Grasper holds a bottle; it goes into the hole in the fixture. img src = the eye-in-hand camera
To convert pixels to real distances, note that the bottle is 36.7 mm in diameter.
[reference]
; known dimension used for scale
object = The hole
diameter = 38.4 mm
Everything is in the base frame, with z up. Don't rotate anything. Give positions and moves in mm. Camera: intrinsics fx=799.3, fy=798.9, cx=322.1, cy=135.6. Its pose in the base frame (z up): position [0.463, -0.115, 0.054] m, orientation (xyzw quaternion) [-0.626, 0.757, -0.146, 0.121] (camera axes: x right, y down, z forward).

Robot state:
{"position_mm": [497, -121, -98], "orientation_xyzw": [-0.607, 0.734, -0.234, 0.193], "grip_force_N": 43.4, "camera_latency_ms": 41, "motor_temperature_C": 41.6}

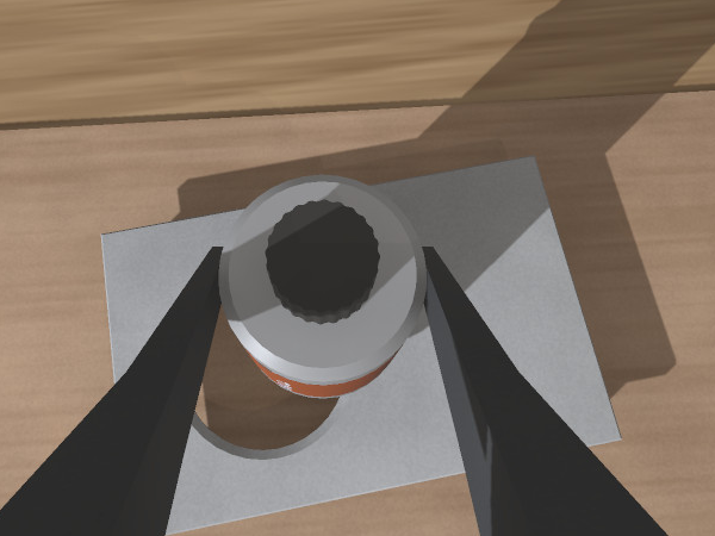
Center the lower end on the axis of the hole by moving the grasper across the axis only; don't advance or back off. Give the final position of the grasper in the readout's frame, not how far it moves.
[490, -106, -98]
